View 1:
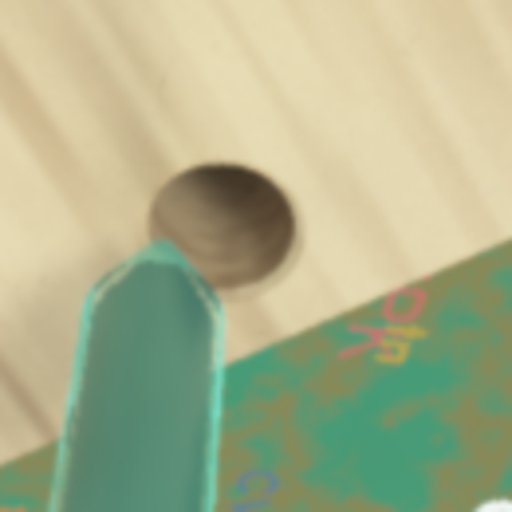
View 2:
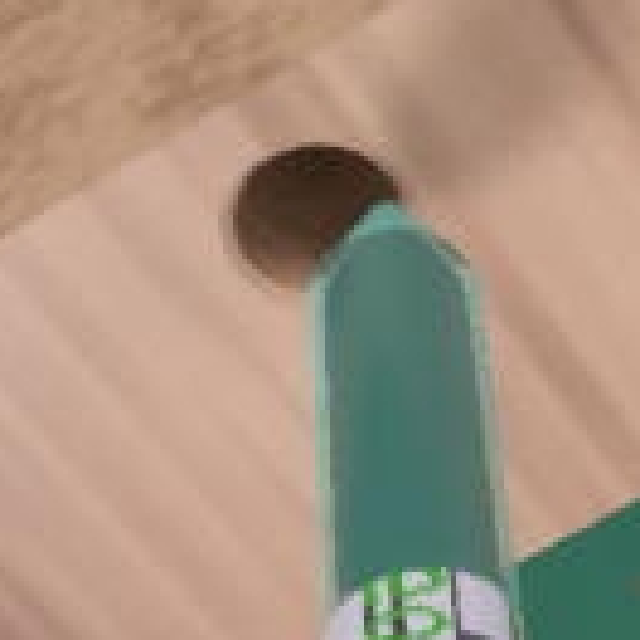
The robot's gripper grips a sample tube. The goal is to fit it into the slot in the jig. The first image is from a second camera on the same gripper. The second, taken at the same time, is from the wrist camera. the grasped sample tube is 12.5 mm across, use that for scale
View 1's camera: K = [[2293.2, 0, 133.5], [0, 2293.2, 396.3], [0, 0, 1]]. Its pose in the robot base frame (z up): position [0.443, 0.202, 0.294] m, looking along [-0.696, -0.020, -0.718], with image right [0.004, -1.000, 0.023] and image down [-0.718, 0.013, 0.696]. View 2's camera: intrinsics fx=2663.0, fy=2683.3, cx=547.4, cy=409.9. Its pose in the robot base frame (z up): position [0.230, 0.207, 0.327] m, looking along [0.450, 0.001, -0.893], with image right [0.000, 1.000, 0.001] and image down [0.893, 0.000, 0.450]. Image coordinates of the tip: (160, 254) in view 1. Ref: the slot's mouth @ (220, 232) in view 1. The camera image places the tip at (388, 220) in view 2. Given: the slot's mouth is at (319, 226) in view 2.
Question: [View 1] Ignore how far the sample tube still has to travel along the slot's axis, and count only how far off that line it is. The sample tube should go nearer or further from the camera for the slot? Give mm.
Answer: Nearer, 2 mm.
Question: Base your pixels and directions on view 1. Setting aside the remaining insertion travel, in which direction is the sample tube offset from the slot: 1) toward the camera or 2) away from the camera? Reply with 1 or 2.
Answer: 2
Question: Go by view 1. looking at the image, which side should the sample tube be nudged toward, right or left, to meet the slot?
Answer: right
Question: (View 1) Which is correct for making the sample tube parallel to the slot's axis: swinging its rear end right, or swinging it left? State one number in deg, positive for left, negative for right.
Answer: 0
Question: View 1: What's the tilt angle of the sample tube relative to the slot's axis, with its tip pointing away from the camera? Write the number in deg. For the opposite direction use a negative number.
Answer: 0
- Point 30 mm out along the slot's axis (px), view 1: (206, 427)
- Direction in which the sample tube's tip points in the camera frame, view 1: [0.07, -0.57, 0.82]
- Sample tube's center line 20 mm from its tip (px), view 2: (400, 369)
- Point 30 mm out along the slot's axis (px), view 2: (330, 458)
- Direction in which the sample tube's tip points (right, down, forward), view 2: [-0.09, -0.58, 0.81]
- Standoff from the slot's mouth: 2 mm
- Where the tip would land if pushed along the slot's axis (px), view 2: (387, 207)
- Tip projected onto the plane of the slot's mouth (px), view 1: (162, 243)
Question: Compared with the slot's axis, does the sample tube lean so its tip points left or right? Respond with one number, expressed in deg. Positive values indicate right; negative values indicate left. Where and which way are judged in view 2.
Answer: 0
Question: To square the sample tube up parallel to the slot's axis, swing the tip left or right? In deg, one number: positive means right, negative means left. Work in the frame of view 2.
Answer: 0
